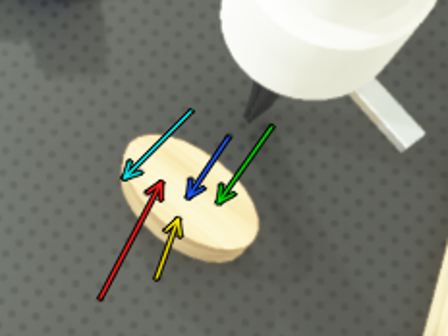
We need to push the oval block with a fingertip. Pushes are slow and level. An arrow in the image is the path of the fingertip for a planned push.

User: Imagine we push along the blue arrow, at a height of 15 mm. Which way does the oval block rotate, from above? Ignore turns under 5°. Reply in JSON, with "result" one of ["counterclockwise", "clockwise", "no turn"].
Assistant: {"result": "no turn"}
